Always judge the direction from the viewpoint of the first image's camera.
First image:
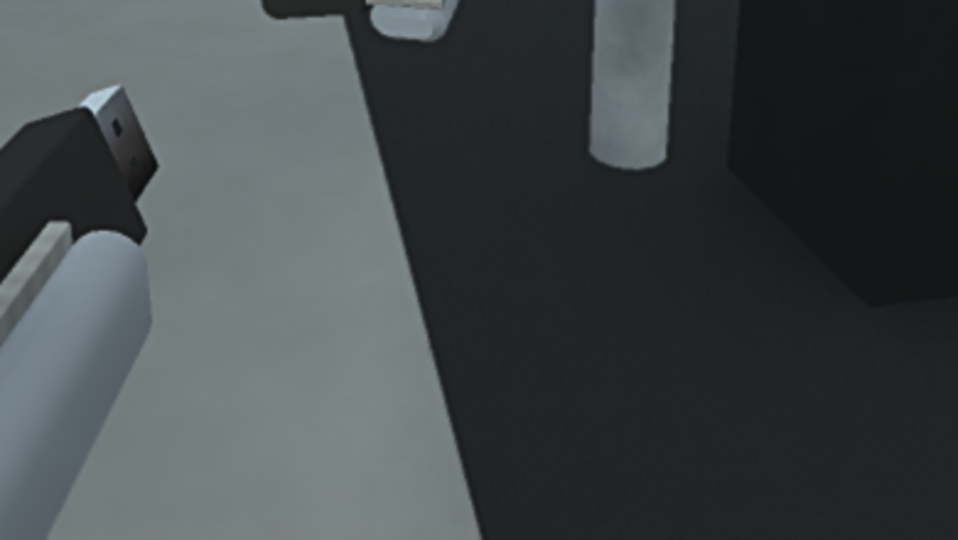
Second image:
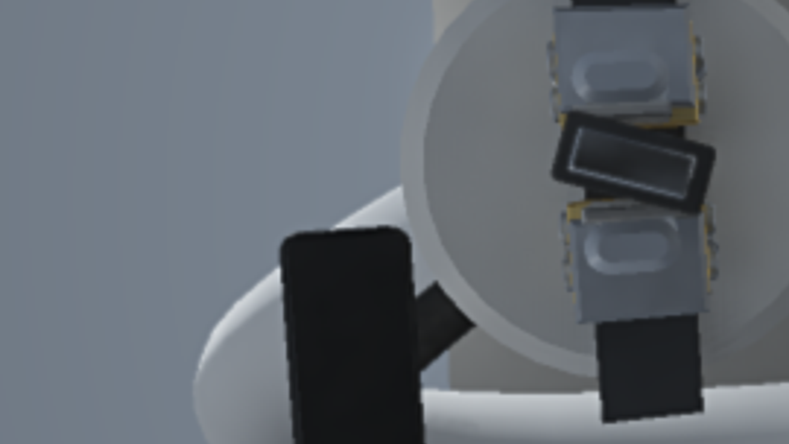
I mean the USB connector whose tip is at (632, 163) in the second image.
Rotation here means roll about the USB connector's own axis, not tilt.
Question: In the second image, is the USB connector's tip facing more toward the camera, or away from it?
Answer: Toward

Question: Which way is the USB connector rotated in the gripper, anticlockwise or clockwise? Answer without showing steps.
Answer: Anticlockwise
